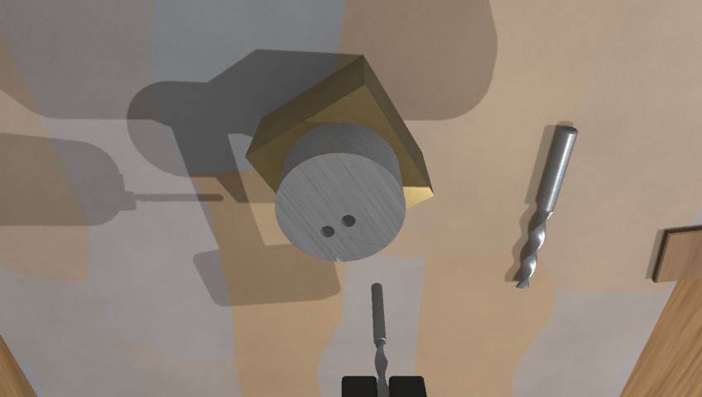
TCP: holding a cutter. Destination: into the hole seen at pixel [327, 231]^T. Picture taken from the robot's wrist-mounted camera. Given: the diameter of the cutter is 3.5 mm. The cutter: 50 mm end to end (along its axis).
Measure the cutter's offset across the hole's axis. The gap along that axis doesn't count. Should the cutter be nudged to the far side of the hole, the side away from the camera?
No
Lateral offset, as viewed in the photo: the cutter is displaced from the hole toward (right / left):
Right
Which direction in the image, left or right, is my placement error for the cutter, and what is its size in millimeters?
Right, 15.1 mm
